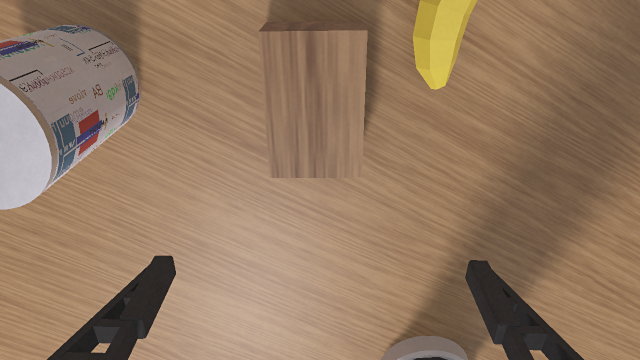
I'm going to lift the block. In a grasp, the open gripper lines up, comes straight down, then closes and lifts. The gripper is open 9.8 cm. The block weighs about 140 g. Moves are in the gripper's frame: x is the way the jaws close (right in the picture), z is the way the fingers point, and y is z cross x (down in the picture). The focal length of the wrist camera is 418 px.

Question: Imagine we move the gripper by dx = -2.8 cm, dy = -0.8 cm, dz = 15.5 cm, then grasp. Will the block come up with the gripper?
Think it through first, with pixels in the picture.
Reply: Open fingertips: (205, 101) and (354, 103)
Their height above the table: 2.1 cm
Way in: a finger hits the block at (357, 117).
Answer: No

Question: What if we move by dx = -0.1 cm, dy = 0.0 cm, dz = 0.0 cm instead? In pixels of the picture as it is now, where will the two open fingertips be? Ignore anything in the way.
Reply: (172, 264) and (463, 269)

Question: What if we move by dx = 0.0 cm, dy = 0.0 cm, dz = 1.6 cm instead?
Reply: (189, 236) and (453, 240)

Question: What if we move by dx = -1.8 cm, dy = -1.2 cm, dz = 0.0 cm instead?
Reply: (113, 235) and (416, 240)

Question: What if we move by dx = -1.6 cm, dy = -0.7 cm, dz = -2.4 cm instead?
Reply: (85, 300) and (438, 305)

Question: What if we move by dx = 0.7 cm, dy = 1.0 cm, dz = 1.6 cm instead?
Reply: (211, 258) and (468, 262)

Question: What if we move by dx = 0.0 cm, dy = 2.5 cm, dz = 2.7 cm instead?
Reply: (203, 269) and (436, 272)

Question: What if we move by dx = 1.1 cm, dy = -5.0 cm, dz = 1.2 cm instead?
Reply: (199, 110) and (520, 115)
